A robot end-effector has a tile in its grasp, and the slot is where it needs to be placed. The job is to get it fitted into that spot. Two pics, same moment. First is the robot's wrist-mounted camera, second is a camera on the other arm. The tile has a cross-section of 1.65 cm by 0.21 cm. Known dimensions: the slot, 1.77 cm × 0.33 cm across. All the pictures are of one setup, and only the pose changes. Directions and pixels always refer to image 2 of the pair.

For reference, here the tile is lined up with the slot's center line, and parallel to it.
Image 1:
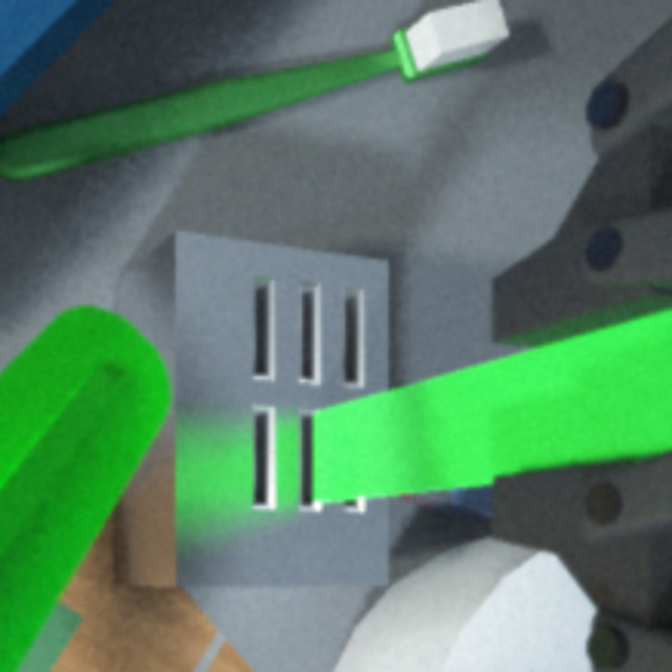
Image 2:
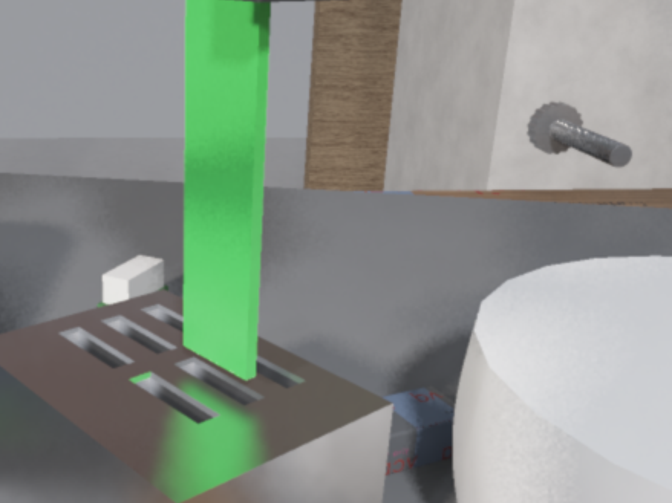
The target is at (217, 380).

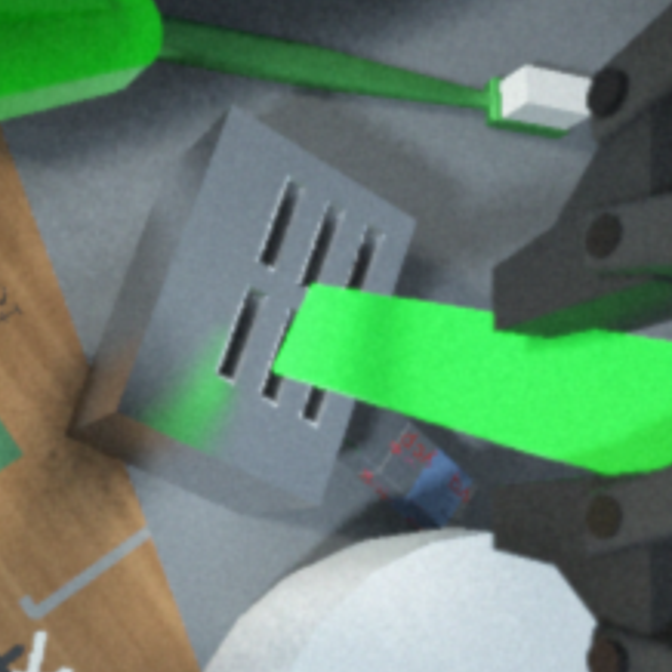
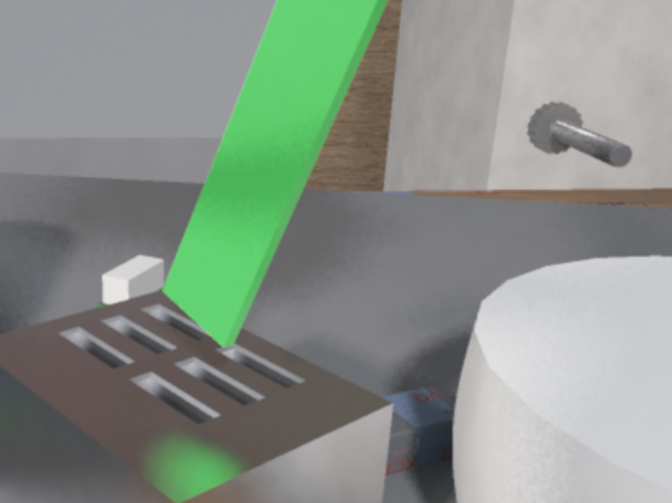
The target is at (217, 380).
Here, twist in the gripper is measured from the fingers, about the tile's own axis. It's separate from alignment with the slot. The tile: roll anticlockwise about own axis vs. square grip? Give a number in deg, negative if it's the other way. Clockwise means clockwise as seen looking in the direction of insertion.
-18

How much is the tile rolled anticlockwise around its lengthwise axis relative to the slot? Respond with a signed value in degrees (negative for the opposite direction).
2
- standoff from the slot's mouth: 12.7 mm

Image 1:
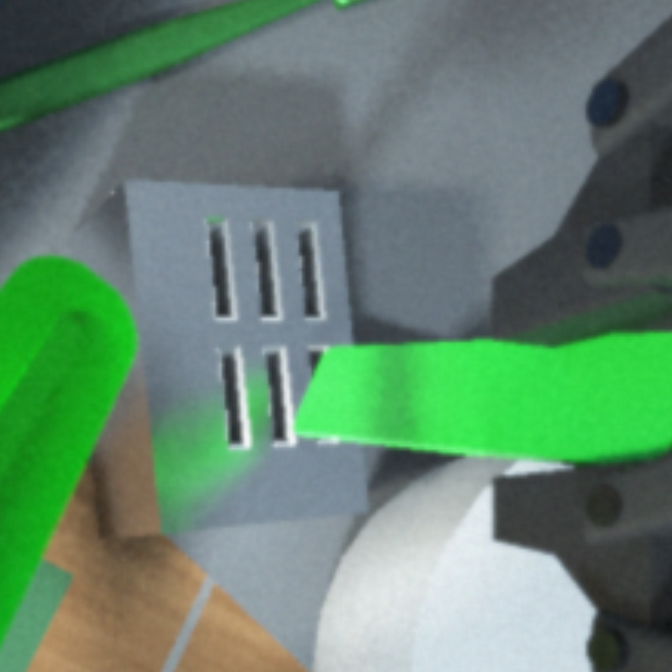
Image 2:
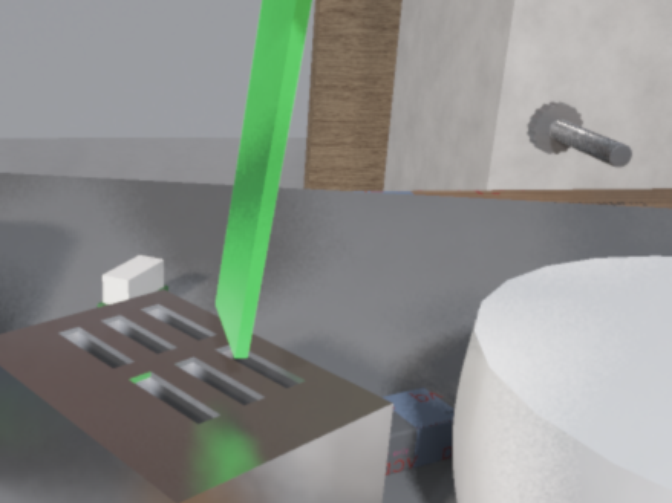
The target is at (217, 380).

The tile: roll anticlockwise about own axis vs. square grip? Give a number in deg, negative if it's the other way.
-22

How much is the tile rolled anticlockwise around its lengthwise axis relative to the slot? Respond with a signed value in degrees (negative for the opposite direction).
-28
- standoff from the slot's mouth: 9.0 mm

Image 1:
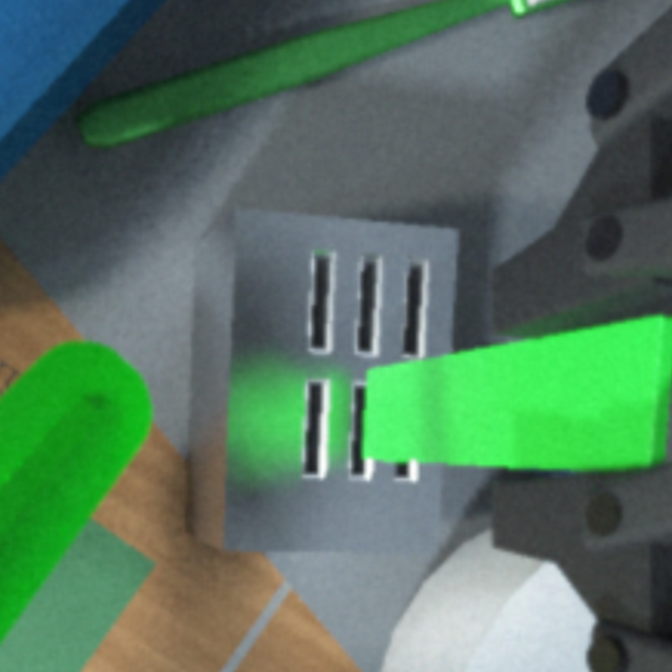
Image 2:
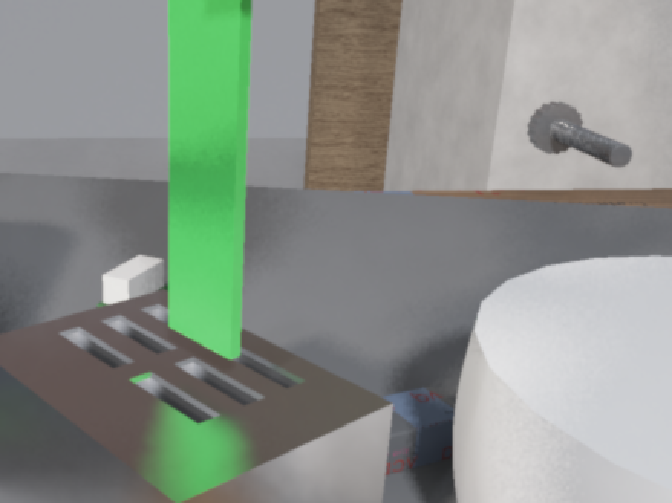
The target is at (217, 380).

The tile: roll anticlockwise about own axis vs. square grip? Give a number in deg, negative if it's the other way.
0

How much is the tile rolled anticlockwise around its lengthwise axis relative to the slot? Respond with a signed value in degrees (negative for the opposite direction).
0
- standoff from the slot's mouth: 6.5 mm
